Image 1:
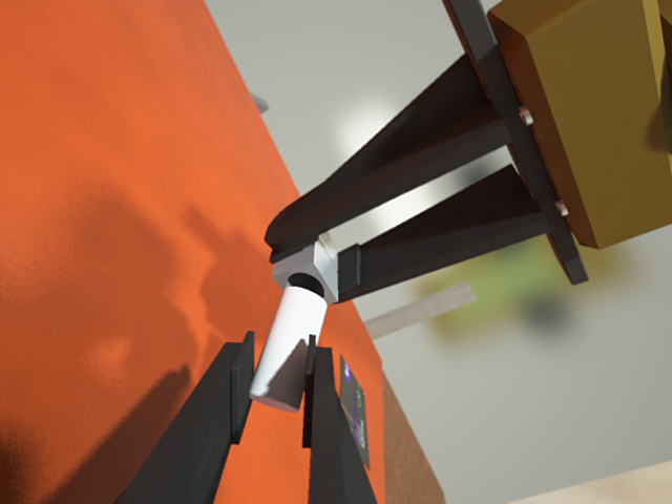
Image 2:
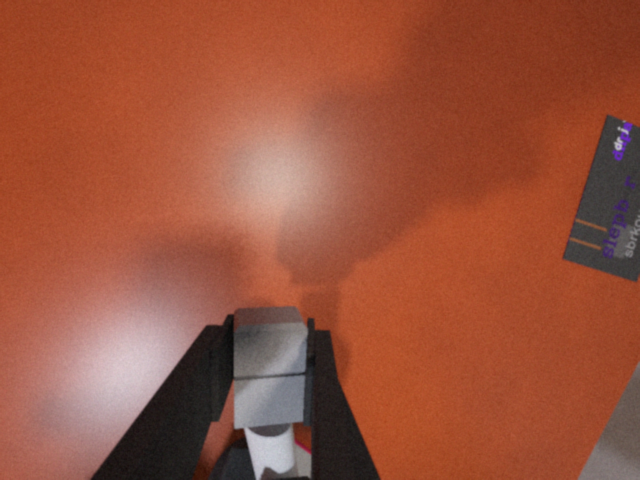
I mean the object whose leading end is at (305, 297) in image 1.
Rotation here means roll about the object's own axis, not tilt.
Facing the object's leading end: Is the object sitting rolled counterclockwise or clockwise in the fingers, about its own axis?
Counterclockwise
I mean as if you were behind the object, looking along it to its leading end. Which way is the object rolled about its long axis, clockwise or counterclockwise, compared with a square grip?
Clockwise
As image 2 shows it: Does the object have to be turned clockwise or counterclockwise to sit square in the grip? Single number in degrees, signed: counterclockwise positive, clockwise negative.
-28
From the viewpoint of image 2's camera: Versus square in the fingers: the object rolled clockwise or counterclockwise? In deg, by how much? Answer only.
Counterclockwise, 28 degrees
